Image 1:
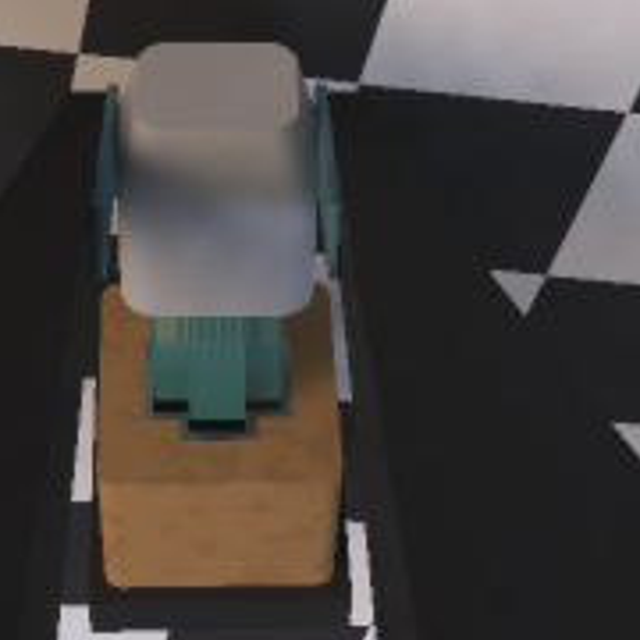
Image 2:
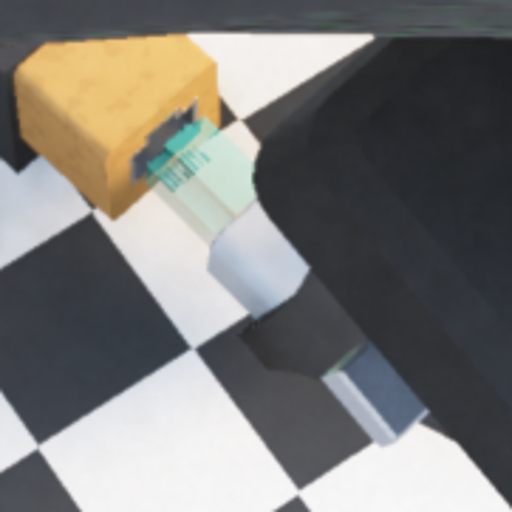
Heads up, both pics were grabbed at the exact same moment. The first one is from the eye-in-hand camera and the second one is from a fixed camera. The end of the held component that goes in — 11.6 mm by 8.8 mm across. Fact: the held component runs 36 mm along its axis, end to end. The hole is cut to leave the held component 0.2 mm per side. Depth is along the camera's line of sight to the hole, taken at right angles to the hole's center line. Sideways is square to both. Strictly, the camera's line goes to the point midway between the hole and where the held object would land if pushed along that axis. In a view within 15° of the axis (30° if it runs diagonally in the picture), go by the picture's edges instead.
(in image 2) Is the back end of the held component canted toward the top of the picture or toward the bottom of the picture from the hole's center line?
Down
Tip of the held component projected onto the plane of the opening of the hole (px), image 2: [163, 139]
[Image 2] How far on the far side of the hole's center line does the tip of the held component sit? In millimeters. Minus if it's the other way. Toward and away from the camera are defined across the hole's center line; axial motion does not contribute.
-0.8
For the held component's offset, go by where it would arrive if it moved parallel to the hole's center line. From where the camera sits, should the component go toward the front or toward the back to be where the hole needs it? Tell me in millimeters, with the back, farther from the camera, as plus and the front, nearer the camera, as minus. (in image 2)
+0.8 mm
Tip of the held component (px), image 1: [217, 373]
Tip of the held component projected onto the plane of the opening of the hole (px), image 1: [217, 385]
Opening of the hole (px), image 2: [164, 142]
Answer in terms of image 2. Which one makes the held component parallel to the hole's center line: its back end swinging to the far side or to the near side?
Near side
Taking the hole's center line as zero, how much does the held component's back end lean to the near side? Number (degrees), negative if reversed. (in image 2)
-6
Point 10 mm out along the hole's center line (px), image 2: [212, 186]
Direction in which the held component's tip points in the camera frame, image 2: [-0.69, -0.63, 0.35]
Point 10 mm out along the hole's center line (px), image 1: [217, 316]
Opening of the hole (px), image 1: [217, 378]
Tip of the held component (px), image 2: [174, 148]
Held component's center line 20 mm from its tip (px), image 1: [217, 222]
